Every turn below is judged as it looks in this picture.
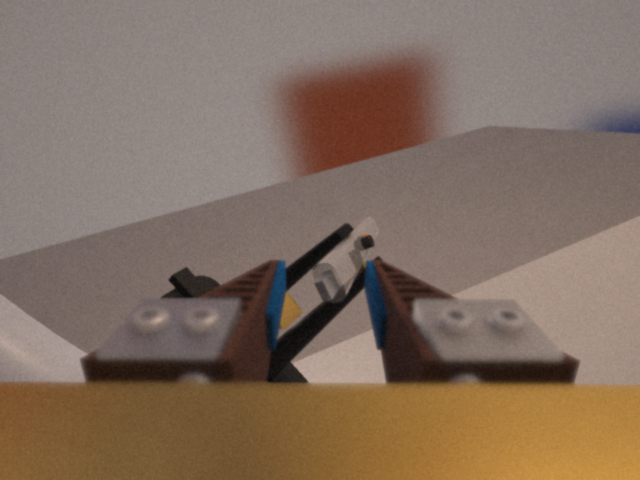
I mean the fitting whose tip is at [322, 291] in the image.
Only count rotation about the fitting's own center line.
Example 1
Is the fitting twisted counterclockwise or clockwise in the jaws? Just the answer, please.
Clockwise
